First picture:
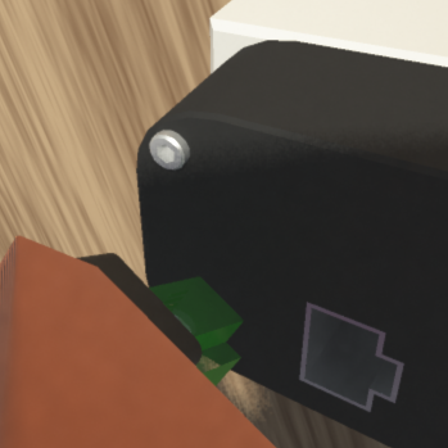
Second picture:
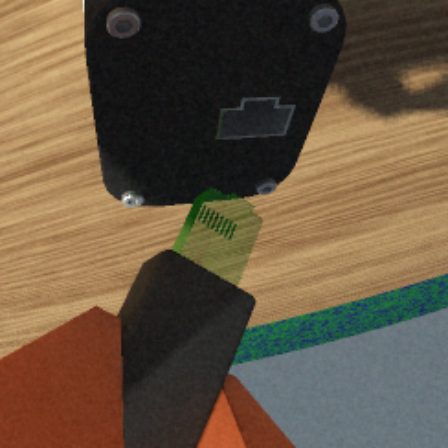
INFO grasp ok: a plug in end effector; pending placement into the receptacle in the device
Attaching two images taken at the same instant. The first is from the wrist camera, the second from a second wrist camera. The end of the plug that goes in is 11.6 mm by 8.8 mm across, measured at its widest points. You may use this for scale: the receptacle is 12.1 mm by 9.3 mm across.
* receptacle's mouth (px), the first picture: (339, 357)
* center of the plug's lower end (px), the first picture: (192, 334)
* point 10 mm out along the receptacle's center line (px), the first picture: (299, 422)
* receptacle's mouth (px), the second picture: (254, 122)
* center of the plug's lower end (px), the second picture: (229, 207)
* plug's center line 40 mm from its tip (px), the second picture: (137, 415)
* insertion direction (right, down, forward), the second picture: [-0.13, -0.86, 0.49]
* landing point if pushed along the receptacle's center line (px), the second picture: (220, 167)
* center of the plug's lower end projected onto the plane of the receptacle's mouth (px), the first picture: (233, 284)
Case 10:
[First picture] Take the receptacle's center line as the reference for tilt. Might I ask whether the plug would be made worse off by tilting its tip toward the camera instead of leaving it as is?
No
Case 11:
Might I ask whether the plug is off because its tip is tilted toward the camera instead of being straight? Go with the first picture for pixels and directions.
No
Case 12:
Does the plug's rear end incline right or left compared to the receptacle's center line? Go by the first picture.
left
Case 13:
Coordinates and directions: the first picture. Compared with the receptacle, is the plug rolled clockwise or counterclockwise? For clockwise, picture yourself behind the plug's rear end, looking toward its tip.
clockwise
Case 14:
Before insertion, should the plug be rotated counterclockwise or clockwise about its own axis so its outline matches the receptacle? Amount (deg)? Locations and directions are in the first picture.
counterclockwise, 21.1 degrees
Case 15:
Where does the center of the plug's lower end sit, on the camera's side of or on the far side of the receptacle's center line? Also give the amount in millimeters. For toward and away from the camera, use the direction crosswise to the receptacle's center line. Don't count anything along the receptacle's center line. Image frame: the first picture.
camera's side, 0.1 mm
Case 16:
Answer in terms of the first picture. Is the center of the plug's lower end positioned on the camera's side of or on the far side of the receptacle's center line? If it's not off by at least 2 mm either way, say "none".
none
